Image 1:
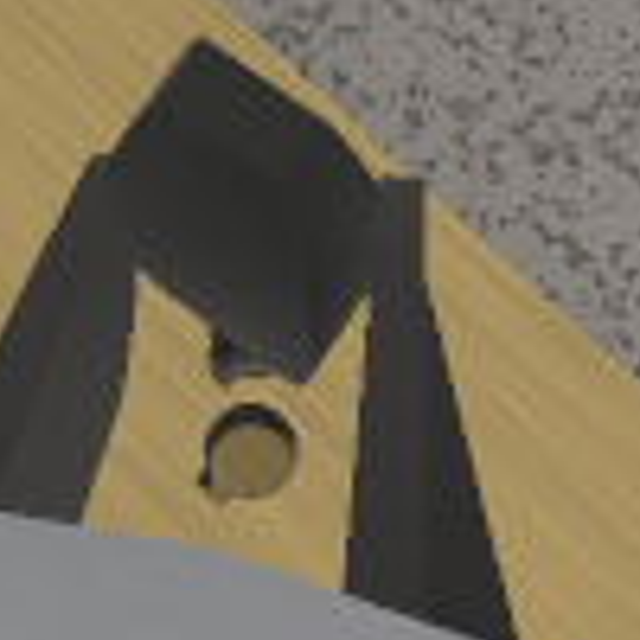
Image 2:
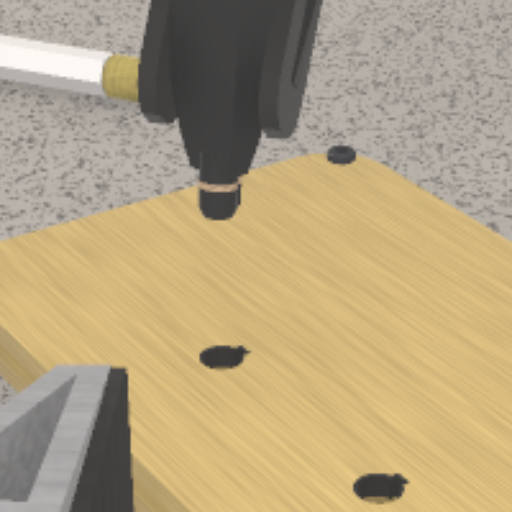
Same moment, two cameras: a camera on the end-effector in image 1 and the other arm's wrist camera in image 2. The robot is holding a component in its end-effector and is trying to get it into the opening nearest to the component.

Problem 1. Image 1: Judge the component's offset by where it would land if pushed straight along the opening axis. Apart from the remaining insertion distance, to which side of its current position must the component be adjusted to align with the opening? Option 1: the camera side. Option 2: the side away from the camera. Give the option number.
2

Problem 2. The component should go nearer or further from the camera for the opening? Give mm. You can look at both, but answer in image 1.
Further, 2 mm.

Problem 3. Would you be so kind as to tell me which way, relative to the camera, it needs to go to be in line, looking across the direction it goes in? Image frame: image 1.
Away from the camera

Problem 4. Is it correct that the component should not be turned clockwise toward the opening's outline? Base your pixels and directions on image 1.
No

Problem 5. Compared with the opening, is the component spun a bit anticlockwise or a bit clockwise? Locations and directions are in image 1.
anticlockwise

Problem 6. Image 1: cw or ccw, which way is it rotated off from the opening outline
ccw

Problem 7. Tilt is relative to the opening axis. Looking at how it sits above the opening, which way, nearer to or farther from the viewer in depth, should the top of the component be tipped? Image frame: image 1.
Away from the viewer

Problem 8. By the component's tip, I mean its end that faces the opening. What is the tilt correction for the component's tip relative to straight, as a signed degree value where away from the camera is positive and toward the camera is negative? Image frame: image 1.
-10°
